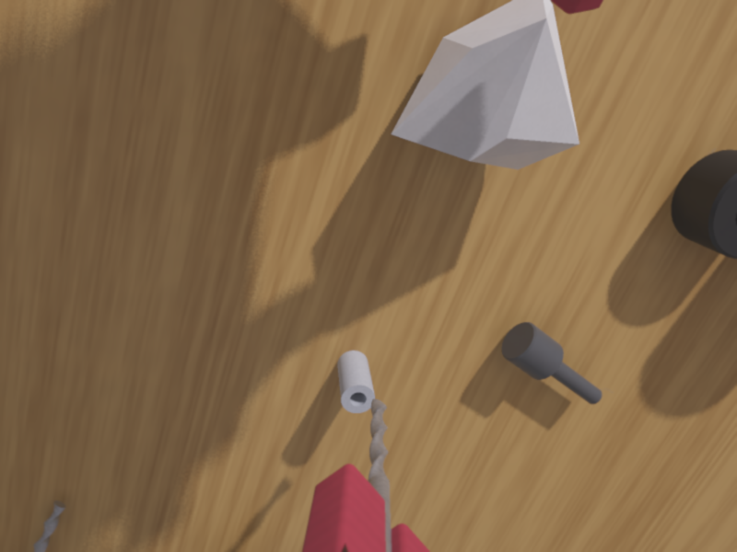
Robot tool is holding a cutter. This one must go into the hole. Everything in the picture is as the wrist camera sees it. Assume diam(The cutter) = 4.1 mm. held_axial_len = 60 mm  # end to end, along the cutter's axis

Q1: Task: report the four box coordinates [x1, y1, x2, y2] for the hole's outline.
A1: [349, 392, 366, 406]

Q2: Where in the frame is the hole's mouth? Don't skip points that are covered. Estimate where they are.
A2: [358, 399]

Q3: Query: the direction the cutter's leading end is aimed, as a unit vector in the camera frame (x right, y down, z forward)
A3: [0.02, -0.21, 0.98]

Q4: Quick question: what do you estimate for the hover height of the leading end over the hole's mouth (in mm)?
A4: 7.5

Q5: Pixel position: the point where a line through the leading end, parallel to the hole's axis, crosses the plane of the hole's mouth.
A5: [375, 386]

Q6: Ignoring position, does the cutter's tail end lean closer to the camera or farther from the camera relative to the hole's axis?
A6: Closer

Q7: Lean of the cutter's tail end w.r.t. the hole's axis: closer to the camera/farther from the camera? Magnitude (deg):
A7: 12 deg closer

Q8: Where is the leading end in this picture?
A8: [379, 403]

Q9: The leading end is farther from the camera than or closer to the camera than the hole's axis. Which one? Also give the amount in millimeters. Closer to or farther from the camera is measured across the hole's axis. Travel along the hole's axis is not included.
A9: 3.0 mm closer
